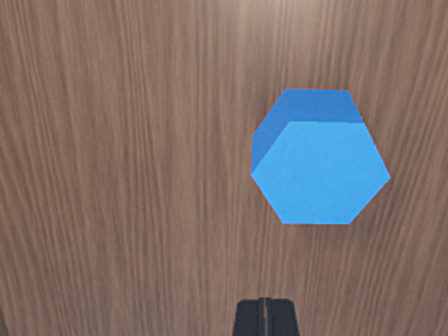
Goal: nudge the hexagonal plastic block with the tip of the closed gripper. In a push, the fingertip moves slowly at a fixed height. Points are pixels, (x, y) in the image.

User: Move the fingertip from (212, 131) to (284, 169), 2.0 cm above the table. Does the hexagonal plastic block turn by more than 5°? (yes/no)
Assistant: yes
